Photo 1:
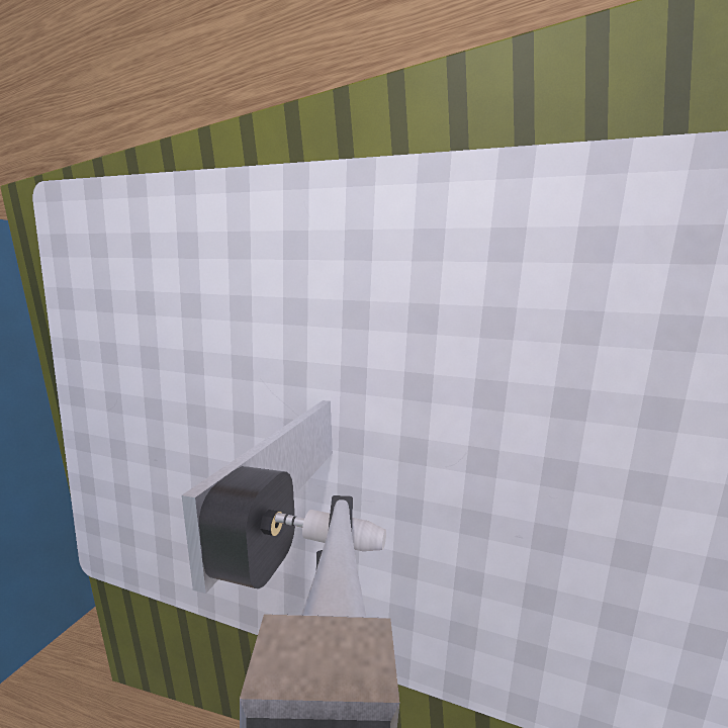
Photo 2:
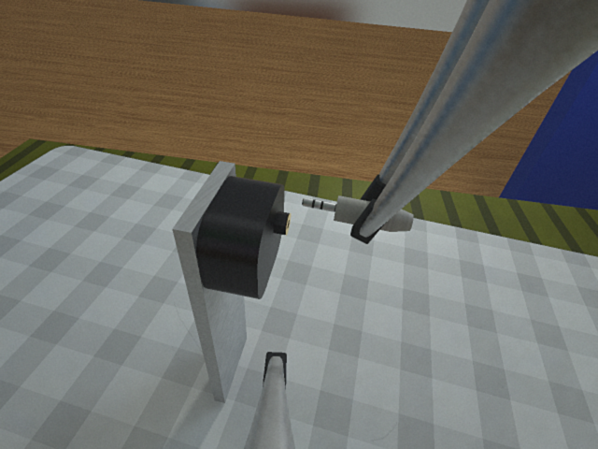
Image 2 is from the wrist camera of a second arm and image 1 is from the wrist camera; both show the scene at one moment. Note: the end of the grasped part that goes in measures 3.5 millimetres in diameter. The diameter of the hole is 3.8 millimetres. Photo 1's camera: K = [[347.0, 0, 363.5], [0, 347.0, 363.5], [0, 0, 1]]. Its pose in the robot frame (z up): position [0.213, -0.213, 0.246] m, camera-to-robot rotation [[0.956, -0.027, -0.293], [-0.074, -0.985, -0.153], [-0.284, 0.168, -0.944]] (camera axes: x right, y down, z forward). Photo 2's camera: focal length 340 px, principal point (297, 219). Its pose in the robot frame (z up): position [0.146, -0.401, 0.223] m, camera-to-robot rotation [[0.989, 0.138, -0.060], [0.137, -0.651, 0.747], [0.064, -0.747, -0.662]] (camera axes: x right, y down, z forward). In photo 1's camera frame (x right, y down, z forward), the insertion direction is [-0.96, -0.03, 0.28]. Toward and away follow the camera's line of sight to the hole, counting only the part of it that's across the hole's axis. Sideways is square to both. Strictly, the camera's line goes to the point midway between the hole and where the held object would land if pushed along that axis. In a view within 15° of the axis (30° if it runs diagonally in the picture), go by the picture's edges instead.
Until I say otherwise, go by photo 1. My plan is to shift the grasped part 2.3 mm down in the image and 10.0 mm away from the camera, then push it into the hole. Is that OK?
Yes. It's already straight, so go ahead.
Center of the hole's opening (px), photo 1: (277, 523)
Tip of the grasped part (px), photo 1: (276, 517)
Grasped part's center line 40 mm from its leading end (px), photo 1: (373, 537)
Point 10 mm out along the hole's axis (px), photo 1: (298, 527)
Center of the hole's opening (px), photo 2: (288, 224)
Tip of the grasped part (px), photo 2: (302, 201)
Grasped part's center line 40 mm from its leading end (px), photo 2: (400, 220)
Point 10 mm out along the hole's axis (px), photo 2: (312, 228)
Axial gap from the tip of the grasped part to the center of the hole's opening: 4.0 mm
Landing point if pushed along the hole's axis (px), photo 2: (293, 200)
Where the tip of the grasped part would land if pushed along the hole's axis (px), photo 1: (267, 515)
